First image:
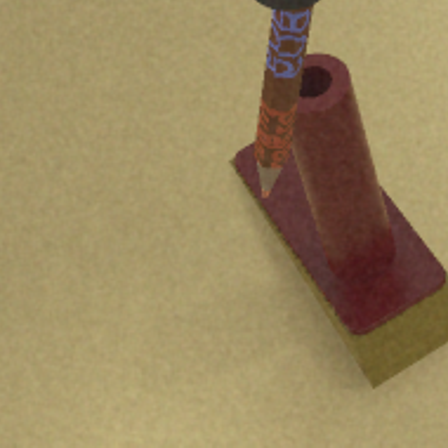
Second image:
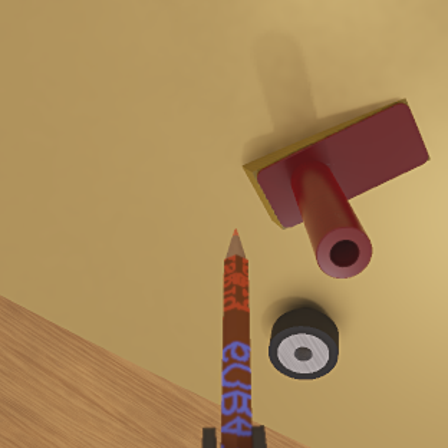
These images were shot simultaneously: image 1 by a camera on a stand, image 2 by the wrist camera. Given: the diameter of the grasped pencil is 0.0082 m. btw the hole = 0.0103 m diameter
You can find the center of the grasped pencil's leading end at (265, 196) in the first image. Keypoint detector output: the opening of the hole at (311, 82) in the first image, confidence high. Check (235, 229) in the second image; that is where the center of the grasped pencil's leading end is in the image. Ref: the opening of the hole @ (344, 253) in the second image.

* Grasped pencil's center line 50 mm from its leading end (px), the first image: (285, 59)
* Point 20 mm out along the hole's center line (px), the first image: (296, 29)
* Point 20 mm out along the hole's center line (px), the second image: (357, 282)
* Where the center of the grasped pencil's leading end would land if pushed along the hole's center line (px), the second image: (235, 224)
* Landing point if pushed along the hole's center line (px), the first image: (268, 207)
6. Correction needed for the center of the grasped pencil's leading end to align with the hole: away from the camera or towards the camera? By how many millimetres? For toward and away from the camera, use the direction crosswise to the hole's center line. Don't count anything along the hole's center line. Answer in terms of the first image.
Away, 33.0 mm
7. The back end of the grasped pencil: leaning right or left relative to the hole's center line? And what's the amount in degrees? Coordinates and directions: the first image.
Right, 15.8°
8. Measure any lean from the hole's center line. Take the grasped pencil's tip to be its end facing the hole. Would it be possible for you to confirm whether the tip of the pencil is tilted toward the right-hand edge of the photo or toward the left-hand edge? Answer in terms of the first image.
It is tilted toward the left-hand edge.
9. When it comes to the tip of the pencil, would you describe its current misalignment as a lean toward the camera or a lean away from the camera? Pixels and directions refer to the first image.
Away
